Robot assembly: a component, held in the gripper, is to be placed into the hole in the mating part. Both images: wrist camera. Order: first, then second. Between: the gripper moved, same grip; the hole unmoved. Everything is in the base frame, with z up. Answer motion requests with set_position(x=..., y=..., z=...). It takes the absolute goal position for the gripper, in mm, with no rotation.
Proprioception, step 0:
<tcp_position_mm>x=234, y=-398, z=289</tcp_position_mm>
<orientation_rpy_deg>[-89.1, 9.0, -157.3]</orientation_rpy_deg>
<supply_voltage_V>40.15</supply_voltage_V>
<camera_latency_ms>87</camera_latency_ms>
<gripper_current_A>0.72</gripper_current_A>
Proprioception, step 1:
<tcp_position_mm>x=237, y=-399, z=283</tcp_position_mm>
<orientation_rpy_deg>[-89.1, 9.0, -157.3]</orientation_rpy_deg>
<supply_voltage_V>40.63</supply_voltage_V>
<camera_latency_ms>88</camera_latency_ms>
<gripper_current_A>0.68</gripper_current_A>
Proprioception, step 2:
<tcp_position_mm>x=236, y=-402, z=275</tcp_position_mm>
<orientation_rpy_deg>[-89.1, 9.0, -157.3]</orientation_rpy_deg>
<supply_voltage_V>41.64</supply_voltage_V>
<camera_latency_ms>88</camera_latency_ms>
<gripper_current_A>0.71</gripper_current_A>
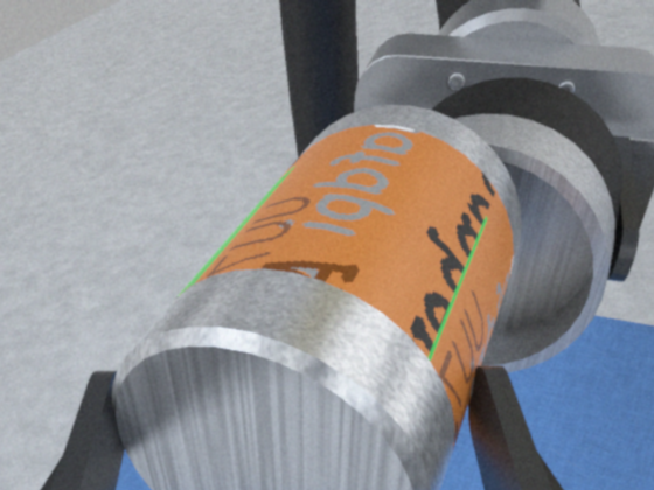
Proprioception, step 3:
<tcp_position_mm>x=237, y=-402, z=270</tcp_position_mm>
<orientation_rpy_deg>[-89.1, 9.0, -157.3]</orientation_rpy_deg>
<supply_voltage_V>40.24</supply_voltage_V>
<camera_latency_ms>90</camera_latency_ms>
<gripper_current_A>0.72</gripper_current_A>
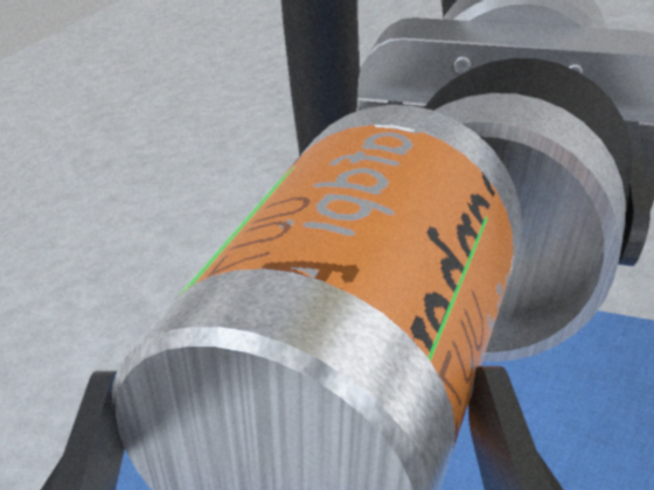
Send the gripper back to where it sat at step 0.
set_position(x=234, y=-398, z=289)
